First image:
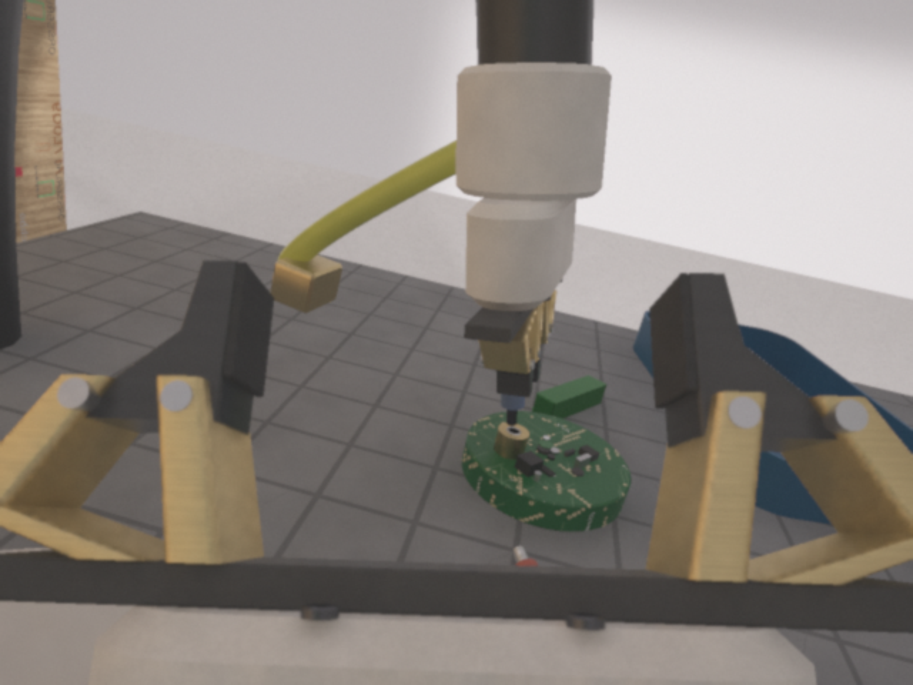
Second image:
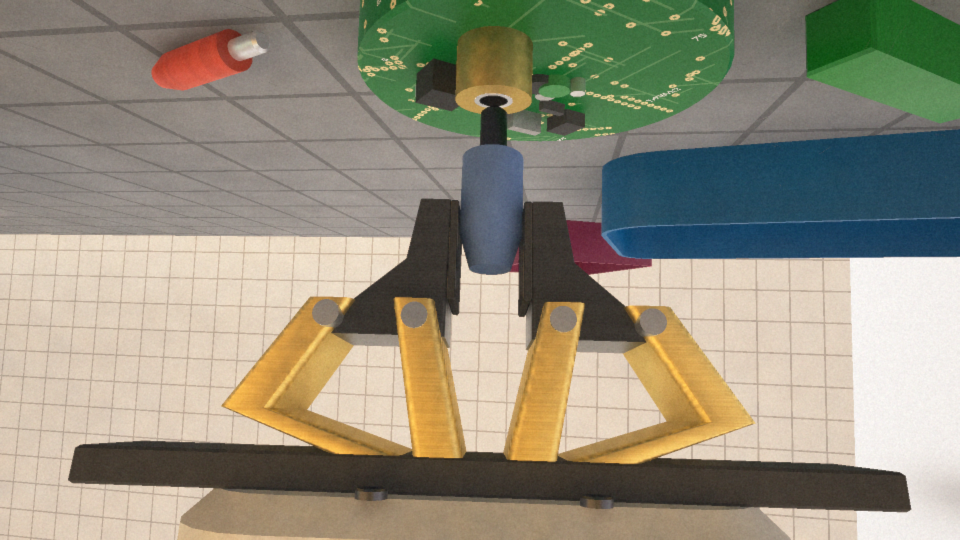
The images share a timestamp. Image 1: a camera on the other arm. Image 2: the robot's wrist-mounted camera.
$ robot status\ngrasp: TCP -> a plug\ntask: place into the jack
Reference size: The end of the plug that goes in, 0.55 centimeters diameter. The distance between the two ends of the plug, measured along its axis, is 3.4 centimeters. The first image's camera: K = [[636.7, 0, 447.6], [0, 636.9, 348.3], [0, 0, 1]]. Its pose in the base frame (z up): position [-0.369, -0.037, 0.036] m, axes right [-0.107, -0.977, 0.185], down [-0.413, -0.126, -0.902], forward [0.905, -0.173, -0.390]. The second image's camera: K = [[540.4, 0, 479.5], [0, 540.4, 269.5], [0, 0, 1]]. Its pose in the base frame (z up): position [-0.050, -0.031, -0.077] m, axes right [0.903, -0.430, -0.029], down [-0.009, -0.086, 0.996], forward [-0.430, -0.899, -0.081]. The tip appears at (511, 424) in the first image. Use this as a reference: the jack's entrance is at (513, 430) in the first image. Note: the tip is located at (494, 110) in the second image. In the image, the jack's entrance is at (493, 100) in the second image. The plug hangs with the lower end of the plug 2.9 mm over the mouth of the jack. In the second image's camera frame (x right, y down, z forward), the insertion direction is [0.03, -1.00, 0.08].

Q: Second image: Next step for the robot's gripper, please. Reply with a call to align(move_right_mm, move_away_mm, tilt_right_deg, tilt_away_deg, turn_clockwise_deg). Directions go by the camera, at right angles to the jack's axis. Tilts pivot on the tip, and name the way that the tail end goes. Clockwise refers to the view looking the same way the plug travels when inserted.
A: align(-0.2, 2.0, 0, 11, 0)
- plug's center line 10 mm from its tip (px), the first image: (512, 406)
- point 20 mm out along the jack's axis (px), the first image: (523, 396)
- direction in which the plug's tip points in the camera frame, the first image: [-0.01, 0.94, 0.34]
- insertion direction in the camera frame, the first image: [-0.19, 0.90, 0.39]
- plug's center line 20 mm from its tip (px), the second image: (491, 200)
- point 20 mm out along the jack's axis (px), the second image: (490, 194)
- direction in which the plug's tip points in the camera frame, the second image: [0.03, -0.96, 0.27]
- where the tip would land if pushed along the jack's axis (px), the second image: (494, 97)
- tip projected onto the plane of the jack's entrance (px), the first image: (510, 429)

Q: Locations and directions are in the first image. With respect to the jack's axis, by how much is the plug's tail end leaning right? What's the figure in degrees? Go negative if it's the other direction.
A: -11
